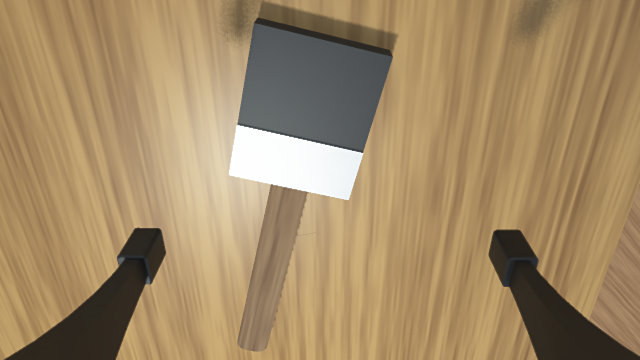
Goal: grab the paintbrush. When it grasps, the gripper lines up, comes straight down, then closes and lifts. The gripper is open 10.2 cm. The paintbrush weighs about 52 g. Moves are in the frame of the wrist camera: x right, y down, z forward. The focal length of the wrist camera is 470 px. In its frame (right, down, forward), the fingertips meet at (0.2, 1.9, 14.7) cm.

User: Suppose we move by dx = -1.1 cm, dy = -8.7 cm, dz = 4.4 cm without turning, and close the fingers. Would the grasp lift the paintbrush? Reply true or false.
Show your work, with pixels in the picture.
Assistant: Open fingertips: (172, 15) and (423, 14)
Their height above the table: 0.8 cm
Way in: clear.
The fingers overlap it by 0.4 cm from their tips.
They only catch its edge, so the first finger pushes it aside.
Answer: false
